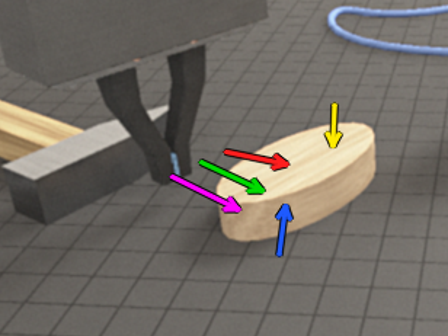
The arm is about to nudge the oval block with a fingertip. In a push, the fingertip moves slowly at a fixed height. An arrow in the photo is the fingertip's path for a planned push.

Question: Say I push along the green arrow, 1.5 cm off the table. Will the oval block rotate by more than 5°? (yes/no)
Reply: yes
